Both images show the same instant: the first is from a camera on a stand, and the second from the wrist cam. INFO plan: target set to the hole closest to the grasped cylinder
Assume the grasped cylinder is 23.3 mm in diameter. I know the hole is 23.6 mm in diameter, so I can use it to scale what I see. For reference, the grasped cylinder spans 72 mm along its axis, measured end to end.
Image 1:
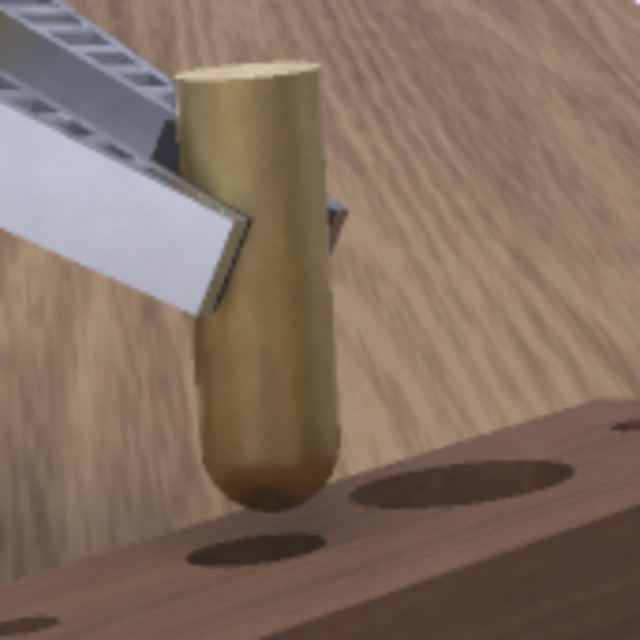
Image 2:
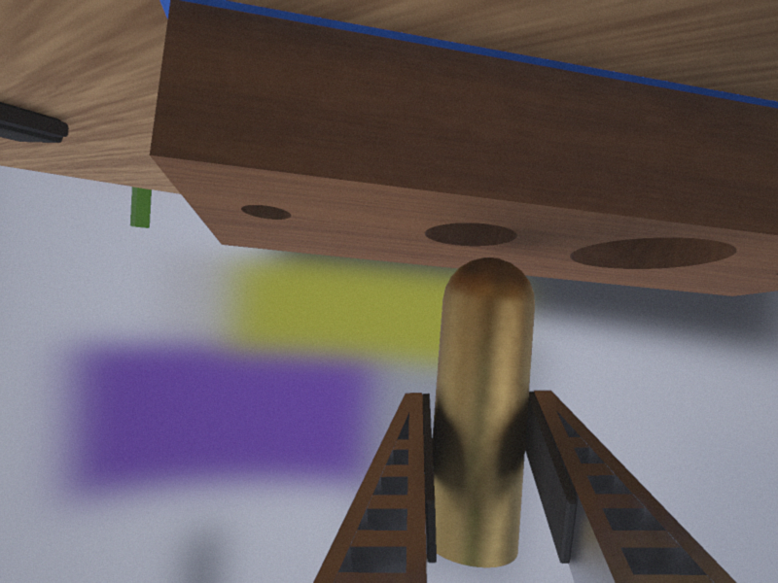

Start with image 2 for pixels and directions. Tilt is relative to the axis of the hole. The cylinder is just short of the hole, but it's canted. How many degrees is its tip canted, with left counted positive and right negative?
-2°

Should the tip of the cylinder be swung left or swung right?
It should be swung left.

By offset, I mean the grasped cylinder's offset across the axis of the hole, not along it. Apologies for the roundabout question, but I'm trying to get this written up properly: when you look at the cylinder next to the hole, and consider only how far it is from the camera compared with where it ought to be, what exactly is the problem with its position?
It's too far from the camera

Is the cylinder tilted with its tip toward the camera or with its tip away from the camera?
It's tilted 5° with its tip toward the camera.

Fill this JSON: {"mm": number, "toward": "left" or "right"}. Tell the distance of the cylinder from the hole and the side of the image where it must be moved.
{"mm": 6, "toward": "left"}
